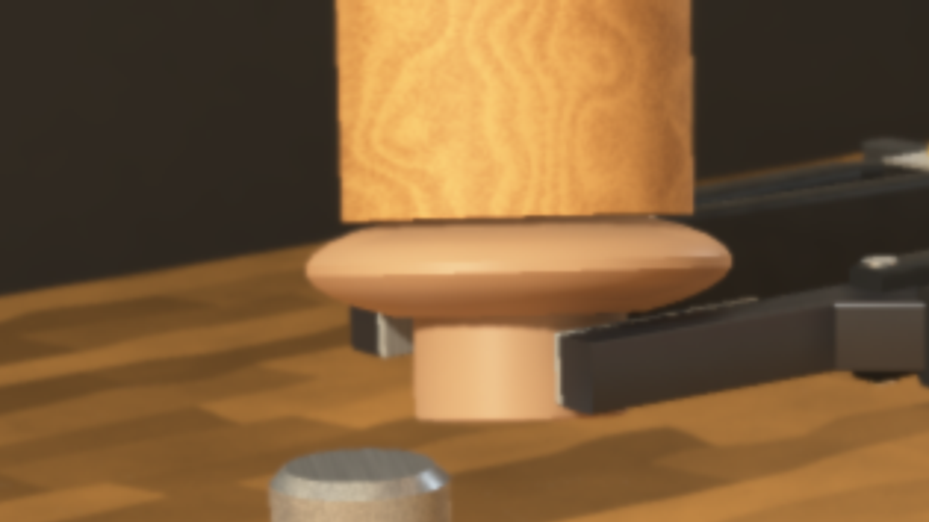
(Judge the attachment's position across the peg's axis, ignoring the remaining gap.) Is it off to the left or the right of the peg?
right
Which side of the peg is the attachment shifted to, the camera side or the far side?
The far side, 6.1 mm.
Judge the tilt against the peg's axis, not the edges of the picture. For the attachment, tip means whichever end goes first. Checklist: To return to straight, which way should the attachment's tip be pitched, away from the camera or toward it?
The tip should be pitched 10° away from the camera.
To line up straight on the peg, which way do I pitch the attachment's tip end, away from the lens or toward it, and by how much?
Away from the lens, 10°
